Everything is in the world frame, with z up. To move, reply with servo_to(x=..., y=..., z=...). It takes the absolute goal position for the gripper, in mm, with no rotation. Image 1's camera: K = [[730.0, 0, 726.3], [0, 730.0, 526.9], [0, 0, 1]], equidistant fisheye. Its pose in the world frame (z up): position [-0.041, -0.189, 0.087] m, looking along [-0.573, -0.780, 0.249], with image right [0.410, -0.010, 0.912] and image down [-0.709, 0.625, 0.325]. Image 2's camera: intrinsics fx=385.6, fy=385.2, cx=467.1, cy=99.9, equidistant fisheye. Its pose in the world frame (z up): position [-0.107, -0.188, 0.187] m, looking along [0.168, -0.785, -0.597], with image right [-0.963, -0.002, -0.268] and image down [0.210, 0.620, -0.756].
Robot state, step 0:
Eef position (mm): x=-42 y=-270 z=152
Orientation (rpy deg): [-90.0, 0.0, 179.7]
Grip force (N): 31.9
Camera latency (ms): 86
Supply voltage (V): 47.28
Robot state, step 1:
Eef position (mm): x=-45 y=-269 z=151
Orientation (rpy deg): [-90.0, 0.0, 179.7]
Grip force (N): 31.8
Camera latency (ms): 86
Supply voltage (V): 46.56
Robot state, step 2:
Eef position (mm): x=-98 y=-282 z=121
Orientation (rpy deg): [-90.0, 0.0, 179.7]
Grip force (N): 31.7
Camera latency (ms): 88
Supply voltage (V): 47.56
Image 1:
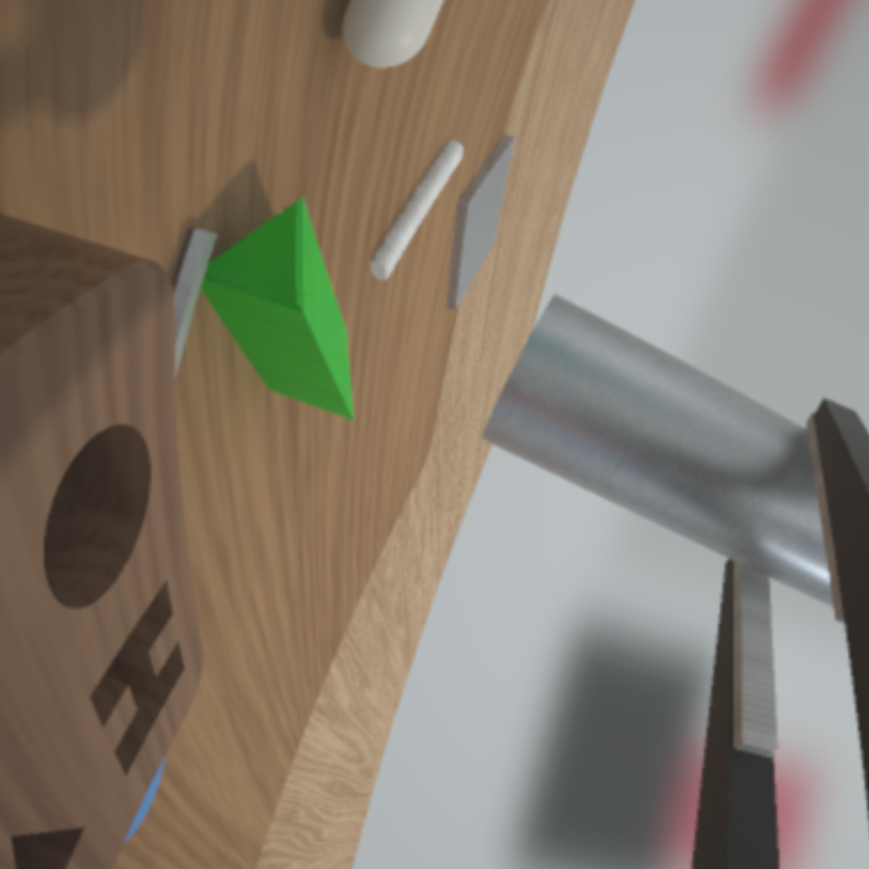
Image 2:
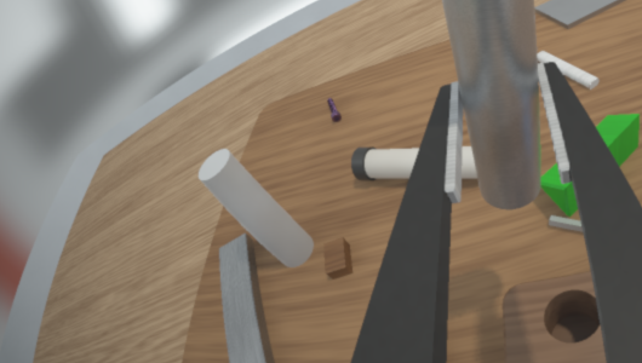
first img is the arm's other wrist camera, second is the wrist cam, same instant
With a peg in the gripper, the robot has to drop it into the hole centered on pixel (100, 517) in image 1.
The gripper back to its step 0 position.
servo_to(x=-42, y=-270, z=152)
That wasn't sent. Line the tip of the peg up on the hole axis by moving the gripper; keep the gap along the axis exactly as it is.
servo_to(x=-113, y=-243, z=121)
